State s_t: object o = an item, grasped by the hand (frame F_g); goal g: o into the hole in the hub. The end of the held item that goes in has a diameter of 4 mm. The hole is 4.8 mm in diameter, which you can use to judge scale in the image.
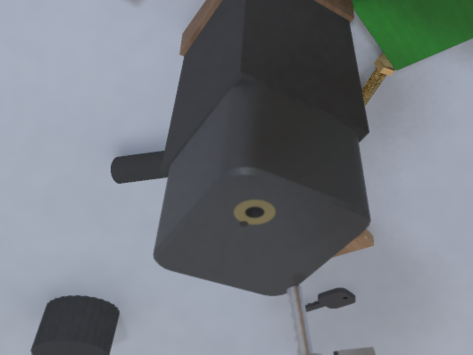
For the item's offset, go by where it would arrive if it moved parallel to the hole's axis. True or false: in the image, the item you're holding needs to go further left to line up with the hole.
True
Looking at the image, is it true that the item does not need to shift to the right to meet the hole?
Yes
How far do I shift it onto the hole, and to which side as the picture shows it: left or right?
9.9 mm to the left
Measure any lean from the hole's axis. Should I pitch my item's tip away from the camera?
Yes.
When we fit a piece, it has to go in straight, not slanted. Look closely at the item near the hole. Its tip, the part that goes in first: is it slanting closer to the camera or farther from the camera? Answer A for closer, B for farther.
A
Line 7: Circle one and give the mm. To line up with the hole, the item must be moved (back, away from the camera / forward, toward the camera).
Forward, toward the camera, 22.2 mm
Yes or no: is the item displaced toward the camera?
No
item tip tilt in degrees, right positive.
-8
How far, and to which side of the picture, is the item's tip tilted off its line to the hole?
8° to the left
